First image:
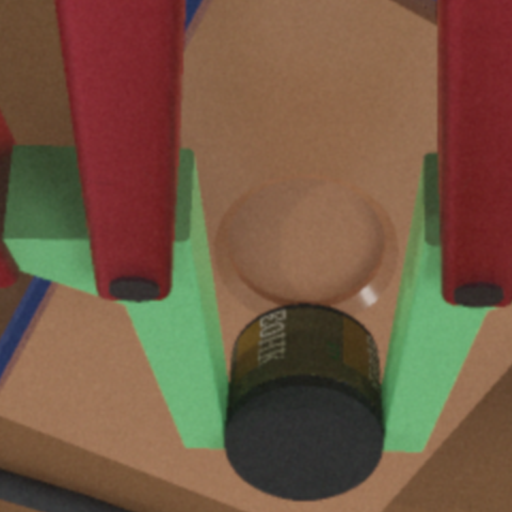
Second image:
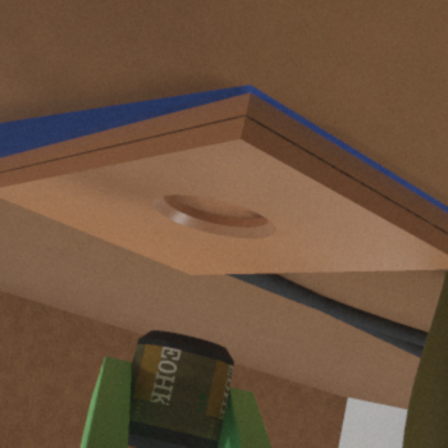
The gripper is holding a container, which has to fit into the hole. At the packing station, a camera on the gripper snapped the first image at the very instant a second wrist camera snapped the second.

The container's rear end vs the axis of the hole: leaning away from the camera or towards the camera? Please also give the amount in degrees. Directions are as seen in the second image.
0°
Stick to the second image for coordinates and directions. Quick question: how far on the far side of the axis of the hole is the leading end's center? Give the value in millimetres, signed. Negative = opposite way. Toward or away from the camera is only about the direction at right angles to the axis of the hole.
-1.7
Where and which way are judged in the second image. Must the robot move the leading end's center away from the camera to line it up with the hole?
Yes
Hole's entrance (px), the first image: (306, 253)
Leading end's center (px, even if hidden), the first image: (305, 352)
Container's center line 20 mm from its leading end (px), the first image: (303, 453)
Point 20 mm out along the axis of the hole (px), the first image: (304, 333)
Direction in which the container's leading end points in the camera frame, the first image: [0.01, -0.67, 0.75]
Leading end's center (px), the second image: (188, 340)
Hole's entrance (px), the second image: (214, 217)
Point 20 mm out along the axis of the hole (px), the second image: (193, 309)
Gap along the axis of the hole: 26.5 mm
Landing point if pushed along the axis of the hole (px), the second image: (216, 216)
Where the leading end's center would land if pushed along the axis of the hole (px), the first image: (307, 244)
